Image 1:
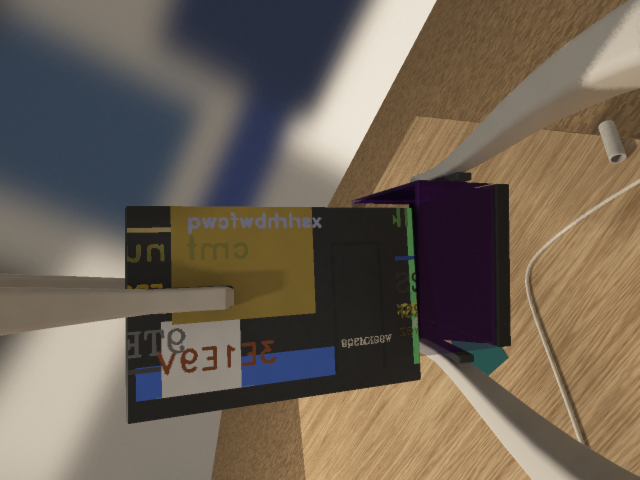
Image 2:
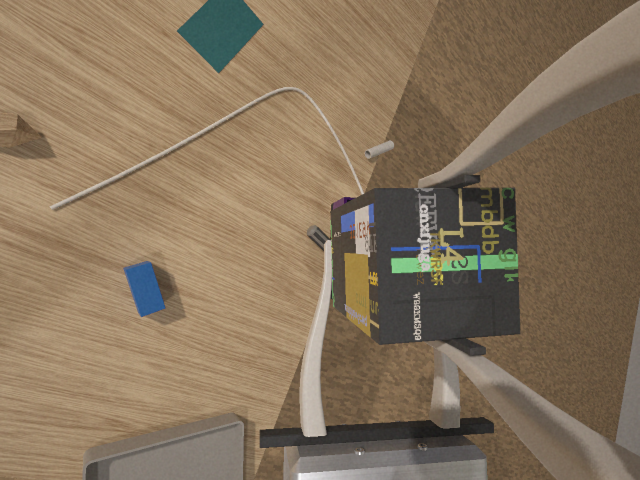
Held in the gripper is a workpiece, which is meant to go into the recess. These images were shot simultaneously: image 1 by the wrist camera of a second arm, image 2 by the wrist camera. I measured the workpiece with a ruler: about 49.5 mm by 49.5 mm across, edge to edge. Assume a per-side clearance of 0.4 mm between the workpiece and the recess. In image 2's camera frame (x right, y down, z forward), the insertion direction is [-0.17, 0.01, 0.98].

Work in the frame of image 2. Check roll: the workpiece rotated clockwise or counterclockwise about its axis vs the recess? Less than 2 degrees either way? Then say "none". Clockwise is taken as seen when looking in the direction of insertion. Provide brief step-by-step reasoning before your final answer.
Across its tip, its midline runs from (375, 211) to (378, 302)
Matched to the recess, that would run from (378, 211) to (375, 302)
So it's rolled about 3° counterclockwise
Answer: counterclockwise

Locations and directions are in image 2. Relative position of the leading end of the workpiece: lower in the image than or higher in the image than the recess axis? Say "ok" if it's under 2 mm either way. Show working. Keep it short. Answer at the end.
Tip at (376, 257), recess at (390, 248)
Gap along the axis ≈ 2.3 mm
Pushed straight in, it lands at (375, 256)
Its miss has a component of 9.7 px down in the image
Scale that way ≈ 1.84 px/mm
Offset = 9.7 / 1.84 = 5.3 mm
Answer: lower

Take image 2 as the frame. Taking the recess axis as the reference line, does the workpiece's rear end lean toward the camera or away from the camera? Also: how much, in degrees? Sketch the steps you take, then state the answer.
If it were straight, the workpiece would be seen about 19° from end-on
It's seen about 18° from end-on
Its rear end leans 19 - 18 = 1° toward the camera, so its tip points away from the camera
Answer: toward, 1 degree

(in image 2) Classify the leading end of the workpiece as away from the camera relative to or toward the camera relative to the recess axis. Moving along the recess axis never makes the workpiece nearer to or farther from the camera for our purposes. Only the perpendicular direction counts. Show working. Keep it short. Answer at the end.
Image 2: tip at (376, 257), recess at (390, 248)
Image 1: tip at (379, 287), recess at (378, 263)
Let g be the gap along the axis, d the offset away from image 2's camera, and s the offset downward in image 2
s ≈ 5.3 mm
In image 2 it looks -7.0 mm out along the axis: 0.36 g + 0.93 d - 0.03 s = -7.0
In image 1 it looks 0.1 mm out along the axis: 0.9 g - 0.04 d - 0.44 s = 0.1
Solving: g = 2.3 mm, d = -8.3 mm
Answer: toward
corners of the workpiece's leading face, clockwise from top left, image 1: (351, 227), (411, 210), (421, 377), (356, 342)
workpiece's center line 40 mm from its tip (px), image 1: (267, 294)
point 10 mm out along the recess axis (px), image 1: (353, 264)
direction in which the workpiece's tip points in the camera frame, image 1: [0.96, -0.02, 0.29]
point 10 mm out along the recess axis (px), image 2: (397, 248)
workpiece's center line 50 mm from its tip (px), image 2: (416, 260)
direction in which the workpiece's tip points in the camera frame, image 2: [-0.16, 0.02, 0.99]
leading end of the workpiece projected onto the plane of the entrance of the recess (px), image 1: (385, 287)

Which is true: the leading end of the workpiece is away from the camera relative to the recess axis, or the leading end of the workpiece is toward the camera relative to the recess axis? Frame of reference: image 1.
toward
